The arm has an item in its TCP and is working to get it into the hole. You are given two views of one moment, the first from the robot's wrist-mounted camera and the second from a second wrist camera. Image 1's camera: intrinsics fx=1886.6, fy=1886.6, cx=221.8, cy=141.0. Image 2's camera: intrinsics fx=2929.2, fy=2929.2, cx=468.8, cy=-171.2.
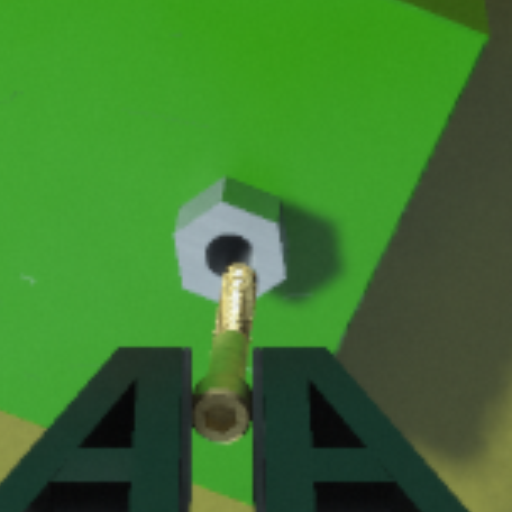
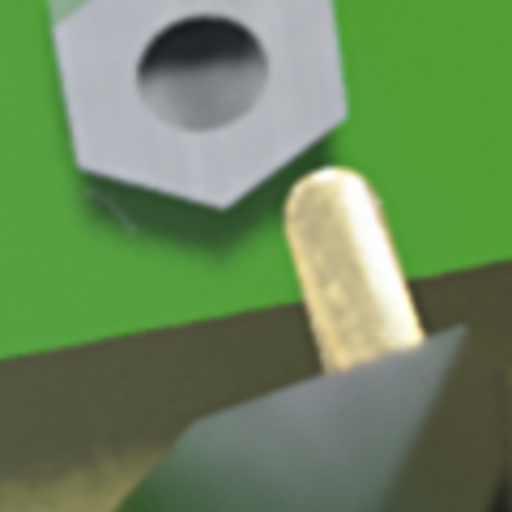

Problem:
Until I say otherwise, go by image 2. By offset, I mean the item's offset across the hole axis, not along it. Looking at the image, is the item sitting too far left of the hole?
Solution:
No
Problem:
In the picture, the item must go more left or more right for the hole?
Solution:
More left
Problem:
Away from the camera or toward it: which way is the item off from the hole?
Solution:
away
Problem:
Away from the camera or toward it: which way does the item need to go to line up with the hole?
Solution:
toward
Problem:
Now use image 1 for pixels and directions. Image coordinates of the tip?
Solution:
[240, 278]
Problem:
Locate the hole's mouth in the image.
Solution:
[229, 256]
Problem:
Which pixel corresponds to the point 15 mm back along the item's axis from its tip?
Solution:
[227, 367]
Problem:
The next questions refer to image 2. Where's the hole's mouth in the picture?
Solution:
[202, 73]
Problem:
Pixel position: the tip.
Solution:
[331, 209]
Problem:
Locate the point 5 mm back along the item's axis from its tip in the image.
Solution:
[356, 294]
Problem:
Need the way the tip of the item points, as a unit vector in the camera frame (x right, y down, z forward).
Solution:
[-0.19, -0.39, 0.90]
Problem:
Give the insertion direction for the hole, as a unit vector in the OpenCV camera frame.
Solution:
[-0.19, -0.39, 0.90]
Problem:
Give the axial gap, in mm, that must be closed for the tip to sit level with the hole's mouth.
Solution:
9 mm
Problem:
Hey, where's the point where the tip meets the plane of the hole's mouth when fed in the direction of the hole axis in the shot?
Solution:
[290, 70]
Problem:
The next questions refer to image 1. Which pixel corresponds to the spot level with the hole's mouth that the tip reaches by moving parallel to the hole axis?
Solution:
[247, 231]
